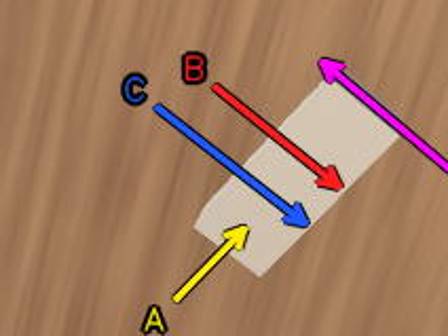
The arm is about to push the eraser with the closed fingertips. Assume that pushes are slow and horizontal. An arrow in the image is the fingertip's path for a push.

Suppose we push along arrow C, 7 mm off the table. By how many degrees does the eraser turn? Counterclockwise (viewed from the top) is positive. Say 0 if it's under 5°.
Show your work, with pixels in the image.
The push goes from (157, 107) to (304, 223).
In the image, it goes mostly right.
The center of mass is at (298, 171).
The push's line passes below the center of mass.
Pushing right, below the center of mass, turns it counterclockwise.
Answer: 45
